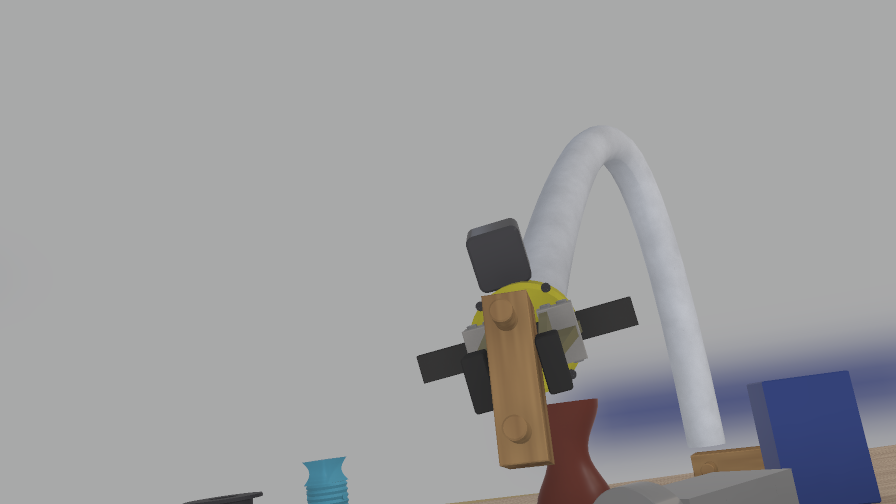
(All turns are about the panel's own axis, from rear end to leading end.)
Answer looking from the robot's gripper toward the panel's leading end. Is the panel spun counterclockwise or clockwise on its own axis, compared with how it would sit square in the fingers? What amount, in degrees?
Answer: Counterclockwise, 8°
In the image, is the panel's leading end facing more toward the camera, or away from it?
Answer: Toward
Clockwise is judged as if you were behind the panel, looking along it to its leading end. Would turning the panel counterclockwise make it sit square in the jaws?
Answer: No
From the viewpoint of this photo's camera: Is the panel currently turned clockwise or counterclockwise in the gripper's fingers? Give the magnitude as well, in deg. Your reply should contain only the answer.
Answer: Clockwise, 8°
